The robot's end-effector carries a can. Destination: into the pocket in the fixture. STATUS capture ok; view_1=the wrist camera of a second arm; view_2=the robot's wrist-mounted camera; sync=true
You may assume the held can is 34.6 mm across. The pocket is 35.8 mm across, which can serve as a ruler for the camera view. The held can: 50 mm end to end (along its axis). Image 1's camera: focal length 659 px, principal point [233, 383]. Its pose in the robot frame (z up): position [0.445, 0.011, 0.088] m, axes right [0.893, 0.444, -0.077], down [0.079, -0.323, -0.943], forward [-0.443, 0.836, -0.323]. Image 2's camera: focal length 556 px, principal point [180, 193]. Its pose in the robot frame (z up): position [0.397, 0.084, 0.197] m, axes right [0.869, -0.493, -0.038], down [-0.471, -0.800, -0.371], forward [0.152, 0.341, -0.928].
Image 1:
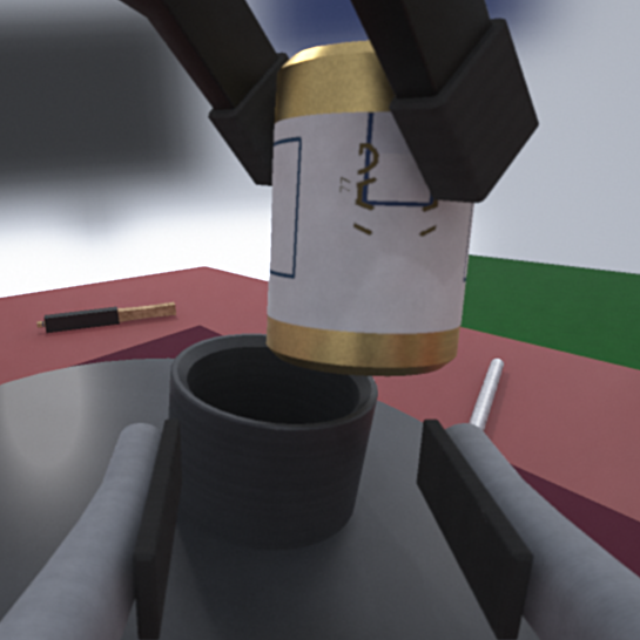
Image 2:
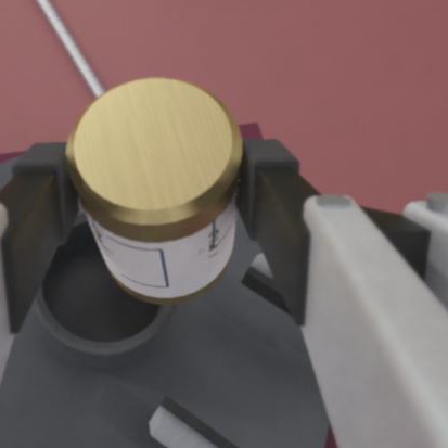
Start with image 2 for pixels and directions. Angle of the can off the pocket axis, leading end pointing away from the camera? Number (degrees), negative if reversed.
-1

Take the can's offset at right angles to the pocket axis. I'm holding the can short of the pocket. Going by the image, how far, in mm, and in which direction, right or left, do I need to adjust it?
13.4 mm, left

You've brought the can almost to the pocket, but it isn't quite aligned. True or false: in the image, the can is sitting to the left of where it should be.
False

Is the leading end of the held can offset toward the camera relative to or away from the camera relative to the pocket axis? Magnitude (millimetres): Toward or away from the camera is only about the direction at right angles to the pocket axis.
Away, 10.7 mm

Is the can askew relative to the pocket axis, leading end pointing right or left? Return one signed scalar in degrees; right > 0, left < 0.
13

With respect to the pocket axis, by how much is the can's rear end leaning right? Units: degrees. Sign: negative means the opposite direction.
-13

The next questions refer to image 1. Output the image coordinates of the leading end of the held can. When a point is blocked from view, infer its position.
[358, 356]

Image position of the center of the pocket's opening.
[274, 374]

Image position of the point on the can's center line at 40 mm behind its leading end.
[375, 129]

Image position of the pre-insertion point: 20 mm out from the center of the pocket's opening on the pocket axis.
[286, 281]

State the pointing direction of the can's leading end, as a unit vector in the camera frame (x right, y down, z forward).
[-0.03, 0.97, 0.25]

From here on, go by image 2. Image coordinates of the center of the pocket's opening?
[107, 275]

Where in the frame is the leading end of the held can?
[168, 245]

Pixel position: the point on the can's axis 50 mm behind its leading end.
[152, 140]

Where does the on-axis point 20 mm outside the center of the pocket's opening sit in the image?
[111, 252]

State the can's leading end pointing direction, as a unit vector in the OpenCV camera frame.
[0.04, 0.49, 0.87]

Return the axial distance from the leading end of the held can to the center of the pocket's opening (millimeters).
9.6 mm

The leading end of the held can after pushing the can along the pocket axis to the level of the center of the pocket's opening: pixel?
[163, 256]

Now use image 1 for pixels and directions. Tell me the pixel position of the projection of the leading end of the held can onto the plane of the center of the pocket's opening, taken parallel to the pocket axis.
[350, 401]

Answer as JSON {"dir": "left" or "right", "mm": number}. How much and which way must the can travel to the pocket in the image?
{"dir": "left", "mm": 15.6}

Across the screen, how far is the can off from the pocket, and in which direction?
15.6 mm to the right
